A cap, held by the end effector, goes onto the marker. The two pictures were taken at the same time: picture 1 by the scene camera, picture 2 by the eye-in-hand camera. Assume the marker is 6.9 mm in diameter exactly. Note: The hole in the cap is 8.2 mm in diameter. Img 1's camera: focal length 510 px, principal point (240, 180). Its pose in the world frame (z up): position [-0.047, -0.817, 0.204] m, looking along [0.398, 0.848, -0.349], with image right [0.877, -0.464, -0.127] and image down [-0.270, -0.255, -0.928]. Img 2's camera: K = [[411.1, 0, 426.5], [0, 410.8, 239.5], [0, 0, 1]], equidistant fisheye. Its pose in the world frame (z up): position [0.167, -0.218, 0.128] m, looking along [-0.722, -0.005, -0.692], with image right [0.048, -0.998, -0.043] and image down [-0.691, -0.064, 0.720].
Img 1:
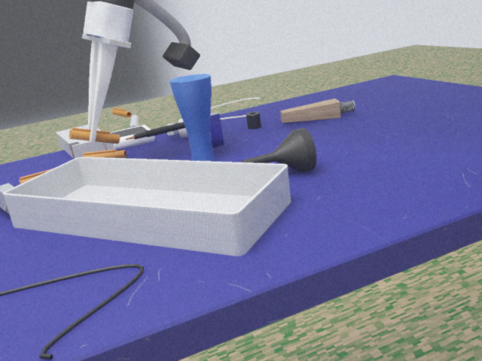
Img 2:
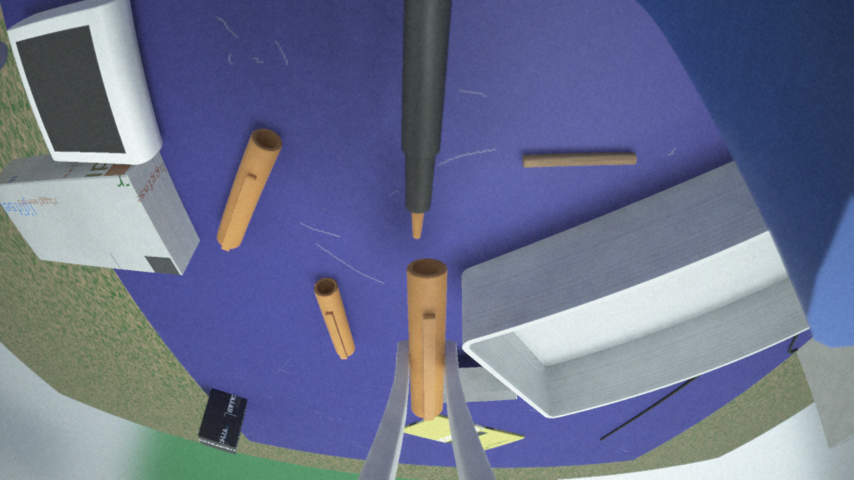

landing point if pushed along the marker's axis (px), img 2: (428, 244)
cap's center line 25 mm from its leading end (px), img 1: (97, 137)
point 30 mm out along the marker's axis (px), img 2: (414, 302)
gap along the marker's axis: 0.91 cm
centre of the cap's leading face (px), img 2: (426, 267)
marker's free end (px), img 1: (125, 139)
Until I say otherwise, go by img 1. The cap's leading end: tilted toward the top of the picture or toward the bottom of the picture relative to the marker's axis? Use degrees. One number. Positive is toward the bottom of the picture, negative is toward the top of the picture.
19
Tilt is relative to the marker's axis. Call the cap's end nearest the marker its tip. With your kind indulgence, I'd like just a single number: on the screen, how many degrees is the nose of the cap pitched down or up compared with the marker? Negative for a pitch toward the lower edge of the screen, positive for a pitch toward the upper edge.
-19°
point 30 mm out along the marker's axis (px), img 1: (101, 145)
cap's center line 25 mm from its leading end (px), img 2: (426, 338)
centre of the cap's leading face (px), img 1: (118, 139)
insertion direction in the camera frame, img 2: [0.05, -0.69, -0.72]
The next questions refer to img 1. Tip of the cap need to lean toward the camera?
Yes
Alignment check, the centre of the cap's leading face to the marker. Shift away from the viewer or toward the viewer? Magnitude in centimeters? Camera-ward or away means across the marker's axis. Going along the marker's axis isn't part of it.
0.38 cm away
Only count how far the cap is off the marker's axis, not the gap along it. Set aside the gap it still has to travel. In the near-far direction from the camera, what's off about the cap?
It's too near the camera.
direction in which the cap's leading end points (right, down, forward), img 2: [0.00, -0.90, -0.43]
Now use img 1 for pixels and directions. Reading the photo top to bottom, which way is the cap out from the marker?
Toward the top
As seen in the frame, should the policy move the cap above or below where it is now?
Below
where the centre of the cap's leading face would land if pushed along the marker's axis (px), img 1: (125, 137)
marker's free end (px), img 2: (416, 235)
